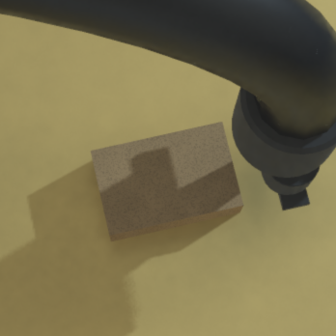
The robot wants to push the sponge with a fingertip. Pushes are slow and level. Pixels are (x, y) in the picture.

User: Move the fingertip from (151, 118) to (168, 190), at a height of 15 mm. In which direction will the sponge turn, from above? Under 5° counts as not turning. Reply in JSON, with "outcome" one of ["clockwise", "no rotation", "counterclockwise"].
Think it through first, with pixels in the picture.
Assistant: In the picture, it goes mostly down.
The center of mass is at (166, 182).
The push's line passes through the center of mass.
Pushing down, through the center of mass, slides it with almost no turn.
Answer: {"outcome": "no rotation"}
